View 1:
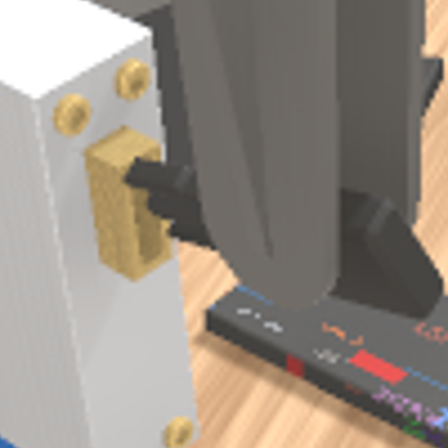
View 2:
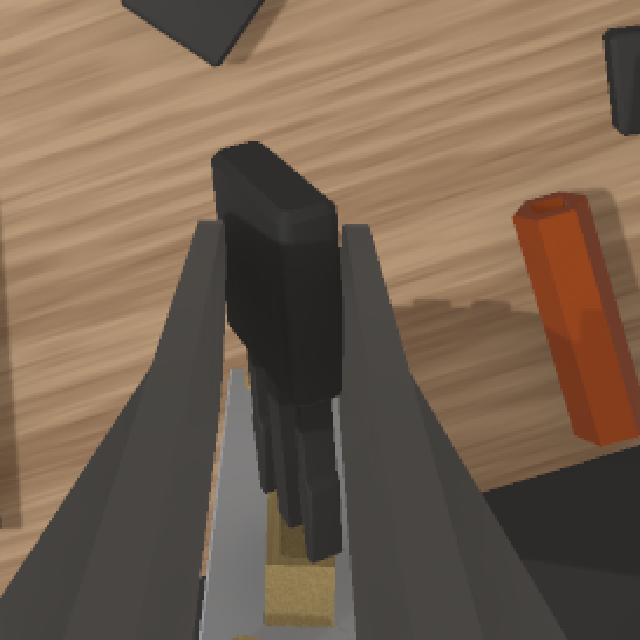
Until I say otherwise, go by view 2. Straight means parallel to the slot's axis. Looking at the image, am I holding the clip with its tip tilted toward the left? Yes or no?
No

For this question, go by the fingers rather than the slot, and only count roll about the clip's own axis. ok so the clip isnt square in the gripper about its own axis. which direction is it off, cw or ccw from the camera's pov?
ccw

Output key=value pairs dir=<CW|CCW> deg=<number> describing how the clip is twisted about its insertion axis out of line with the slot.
dir=CCW deg=25

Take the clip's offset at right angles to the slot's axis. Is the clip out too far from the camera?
No

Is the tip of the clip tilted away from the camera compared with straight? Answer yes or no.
yes
